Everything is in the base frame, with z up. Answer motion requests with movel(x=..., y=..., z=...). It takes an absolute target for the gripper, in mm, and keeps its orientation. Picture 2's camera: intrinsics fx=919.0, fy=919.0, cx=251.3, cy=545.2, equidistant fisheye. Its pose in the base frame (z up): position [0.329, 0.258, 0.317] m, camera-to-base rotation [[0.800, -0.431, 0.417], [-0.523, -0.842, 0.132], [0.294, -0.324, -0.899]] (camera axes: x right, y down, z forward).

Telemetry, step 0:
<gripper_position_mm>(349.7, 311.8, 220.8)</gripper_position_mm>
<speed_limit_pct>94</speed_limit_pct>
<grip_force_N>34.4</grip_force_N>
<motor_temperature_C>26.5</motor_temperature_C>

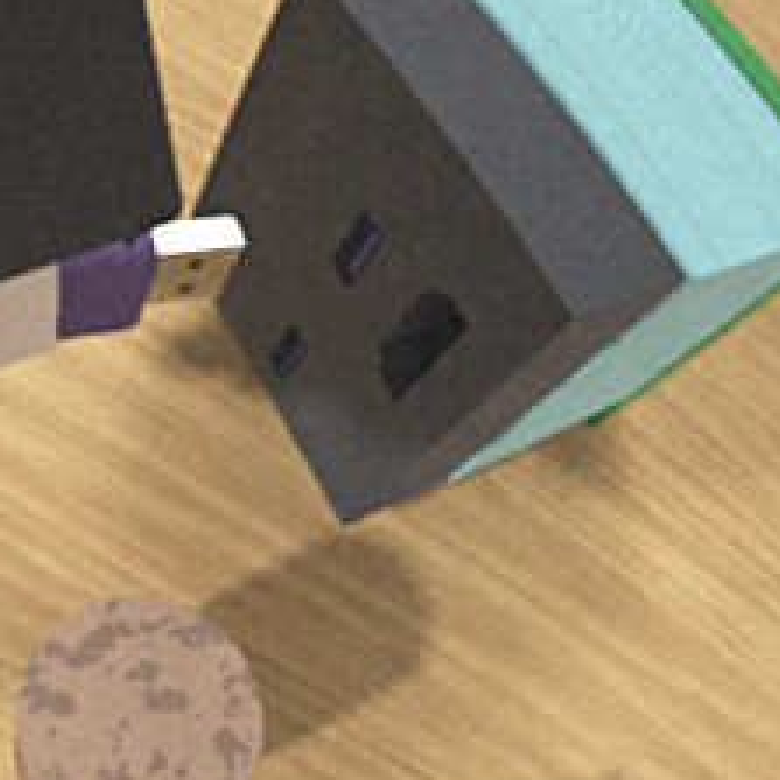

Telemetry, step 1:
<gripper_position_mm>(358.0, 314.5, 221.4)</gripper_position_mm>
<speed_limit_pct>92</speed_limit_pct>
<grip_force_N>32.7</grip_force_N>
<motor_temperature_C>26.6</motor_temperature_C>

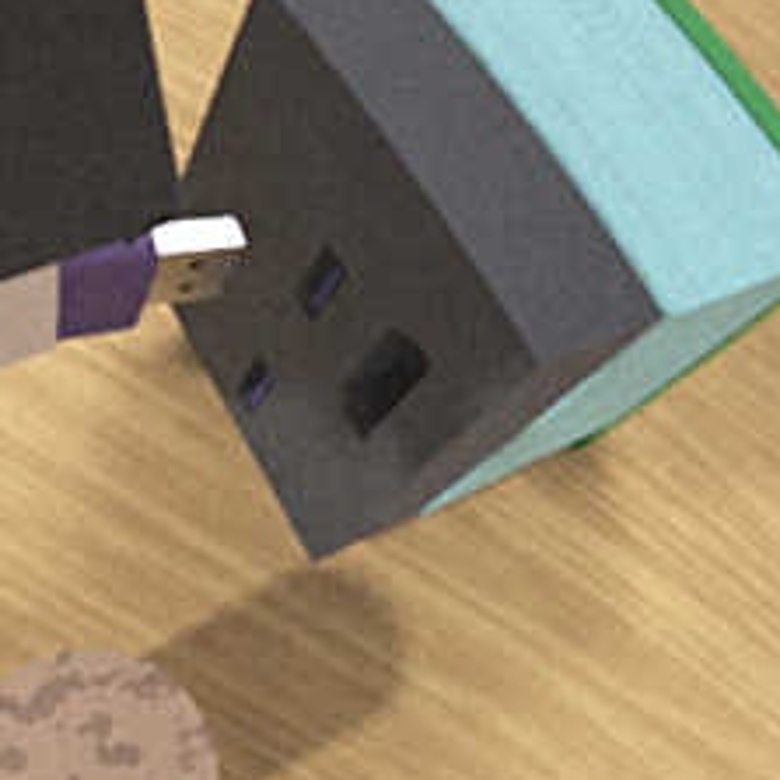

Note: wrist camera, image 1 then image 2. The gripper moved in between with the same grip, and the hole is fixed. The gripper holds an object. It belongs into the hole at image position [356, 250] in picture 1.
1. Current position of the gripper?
(358.0, 314.5, 221.4)

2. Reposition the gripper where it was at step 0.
movel(x=349.7, y=311.8, z=220.8)

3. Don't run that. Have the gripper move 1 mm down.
movel(x=358.0, y=314.5, z=220.4)
